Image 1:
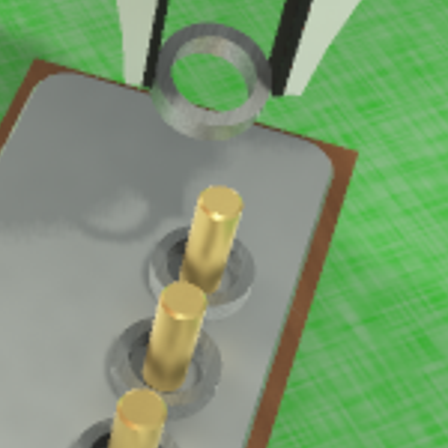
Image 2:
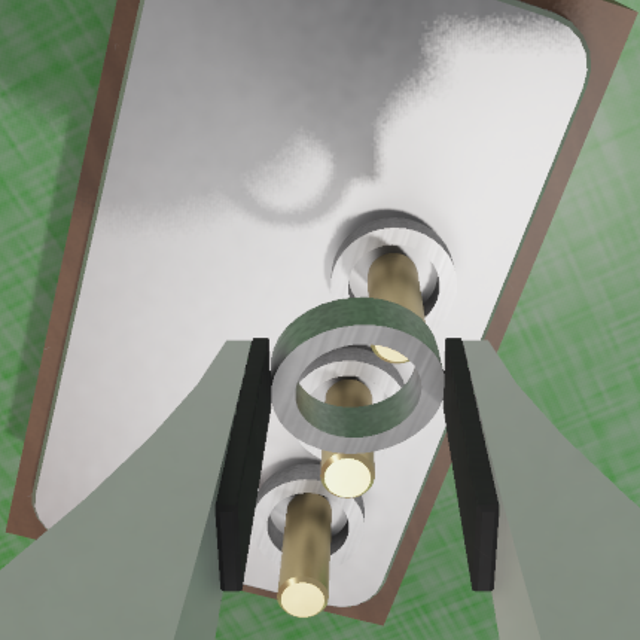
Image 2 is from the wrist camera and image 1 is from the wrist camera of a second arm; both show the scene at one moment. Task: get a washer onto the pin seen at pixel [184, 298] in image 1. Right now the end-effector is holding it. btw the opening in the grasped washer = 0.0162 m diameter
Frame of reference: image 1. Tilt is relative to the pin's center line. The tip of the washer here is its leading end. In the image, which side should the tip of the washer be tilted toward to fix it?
Right
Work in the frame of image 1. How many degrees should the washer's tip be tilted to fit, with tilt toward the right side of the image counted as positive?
8°
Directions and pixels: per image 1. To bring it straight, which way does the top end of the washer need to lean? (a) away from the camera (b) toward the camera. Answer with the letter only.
a
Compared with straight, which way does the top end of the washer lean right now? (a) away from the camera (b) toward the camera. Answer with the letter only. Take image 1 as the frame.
b
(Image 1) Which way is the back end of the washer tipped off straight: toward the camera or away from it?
The back end is tipped toward the camera.
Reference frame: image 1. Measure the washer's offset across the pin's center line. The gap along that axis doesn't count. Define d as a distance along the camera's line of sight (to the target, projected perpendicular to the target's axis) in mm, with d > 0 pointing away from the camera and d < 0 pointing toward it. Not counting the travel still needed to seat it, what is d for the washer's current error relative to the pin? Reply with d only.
33
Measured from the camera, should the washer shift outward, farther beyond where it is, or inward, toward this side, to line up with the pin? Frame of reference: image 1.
Inward
